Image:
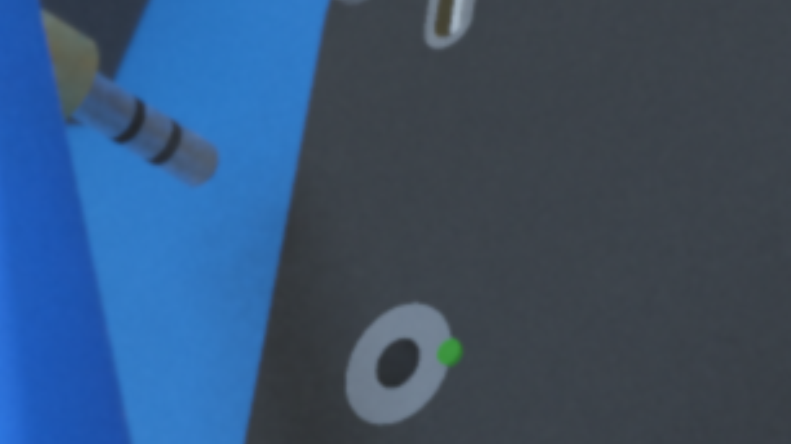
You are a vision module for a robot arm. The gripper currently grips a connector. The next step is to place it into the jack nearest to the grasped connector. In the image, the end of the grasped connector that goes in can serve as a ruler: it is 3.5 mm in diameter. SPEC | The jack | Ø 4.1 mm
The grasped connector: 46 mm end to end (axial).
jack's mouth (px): (398, 363)
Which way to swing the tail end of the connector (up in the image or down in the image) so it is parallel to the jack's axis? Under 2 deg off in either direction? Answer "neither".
up
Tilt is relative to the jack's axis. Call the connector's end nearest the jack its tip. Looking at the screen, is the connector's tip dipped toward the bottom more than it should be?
No
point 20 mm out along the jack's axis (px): (214, 235)
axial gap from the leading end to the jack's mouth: 20.1 mm
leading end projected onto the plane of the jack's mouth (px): (384, 296)
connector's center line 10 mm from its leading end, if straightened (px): (109, 98)
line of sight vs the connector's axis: 54 deg
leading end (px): (205, 168)
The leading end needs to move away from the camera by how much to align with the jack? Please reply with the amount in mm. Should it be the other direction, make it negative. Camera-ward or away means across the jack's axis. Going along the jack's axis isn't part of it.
-5.3
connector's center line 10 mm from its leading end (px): (105, 107)
